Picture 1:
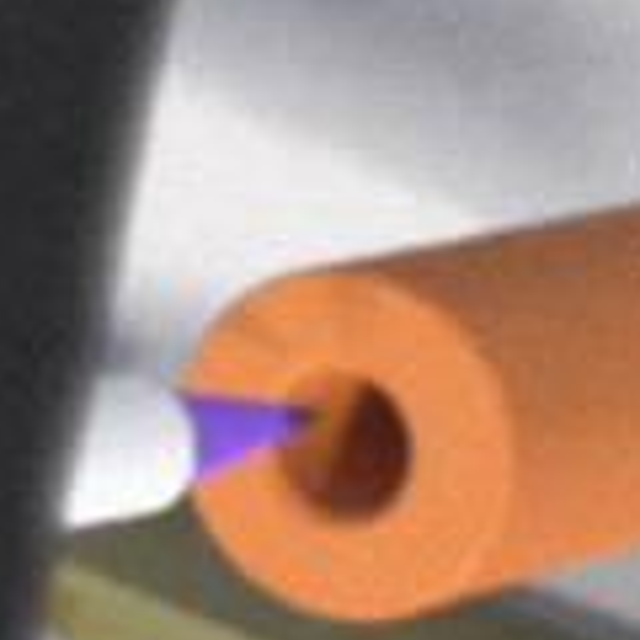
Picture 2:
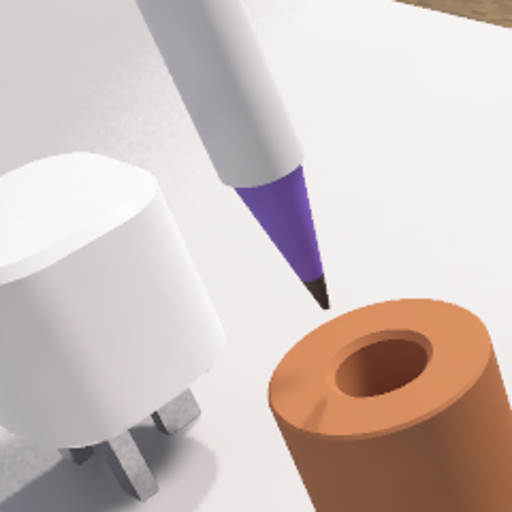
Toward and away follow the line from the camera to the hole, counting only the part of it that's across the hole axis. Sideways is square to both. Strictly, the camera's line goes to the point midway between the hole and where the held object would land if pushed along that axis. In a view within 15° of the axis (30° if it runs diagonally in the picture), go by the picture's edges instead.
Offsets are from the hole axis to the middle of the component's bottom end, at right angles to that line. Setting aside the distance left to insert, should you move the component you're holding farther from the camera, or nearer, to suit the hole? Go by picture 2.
Nearer
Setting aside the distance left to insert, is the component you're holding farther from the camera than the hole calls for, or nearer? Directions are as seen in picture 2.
Farther
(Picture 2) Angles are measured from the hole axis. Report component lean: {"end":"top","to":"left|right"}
{"end":"top","to":"left"}
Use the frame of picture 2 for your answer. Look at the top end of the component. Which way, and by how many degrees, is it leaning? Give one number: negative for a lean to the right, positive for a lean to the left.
+2°
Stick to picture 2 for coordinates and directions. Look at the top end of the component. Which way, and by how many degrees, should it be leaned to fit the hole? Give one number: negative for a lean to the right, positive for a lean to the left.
-2°
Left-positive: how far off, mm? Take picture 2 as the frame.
3.1 mm
